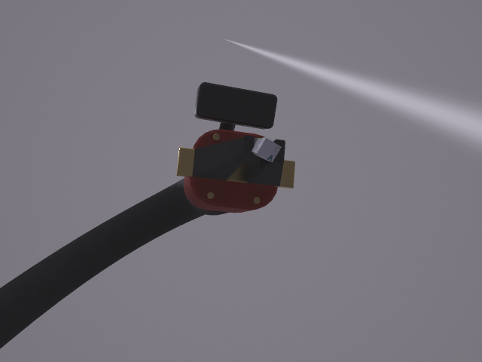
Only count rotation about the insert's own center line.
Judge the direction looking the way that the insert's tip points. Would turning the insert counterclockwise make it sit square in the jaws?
No
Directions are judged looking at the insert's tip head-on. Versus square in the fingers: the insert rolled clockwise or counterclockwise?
Clockwise
